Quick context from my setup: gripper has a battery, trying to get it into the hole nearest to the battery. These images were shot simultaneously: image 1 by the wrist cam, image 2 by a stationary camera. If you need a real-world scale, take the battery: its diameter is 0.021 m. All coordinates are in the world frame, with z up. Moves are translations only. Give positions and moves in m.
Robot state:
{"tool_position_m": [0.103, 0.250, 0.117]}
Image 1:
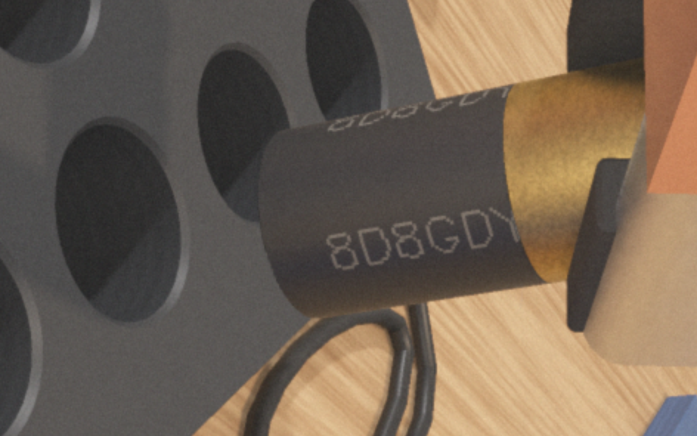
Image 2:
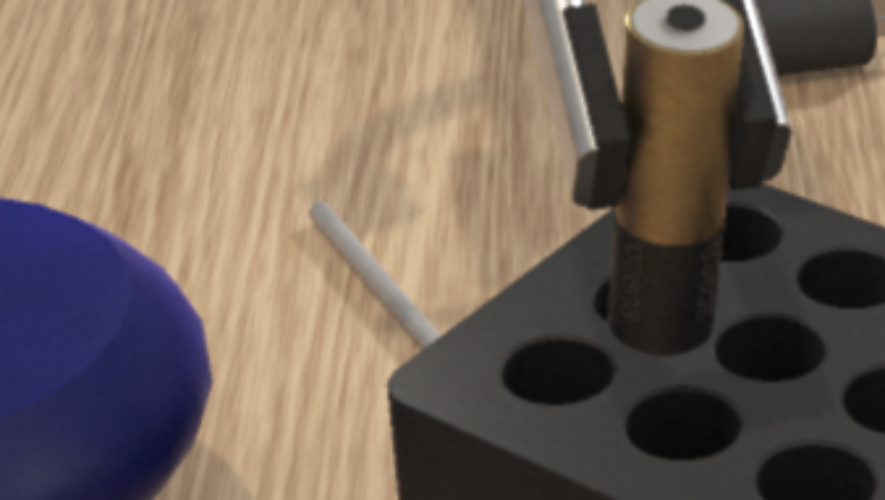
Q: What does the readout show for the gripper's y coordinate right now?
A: 0.250
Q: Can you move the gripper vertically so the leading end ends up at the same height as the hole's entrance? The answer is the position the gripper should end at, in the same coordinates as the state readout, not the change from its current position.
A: [0.103, 0.250, 0.092]
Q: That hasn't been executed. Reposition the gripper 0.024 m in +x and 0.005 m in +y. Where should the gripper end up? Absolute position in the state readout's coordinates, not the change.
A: [0.127, 0.255, 0.117]
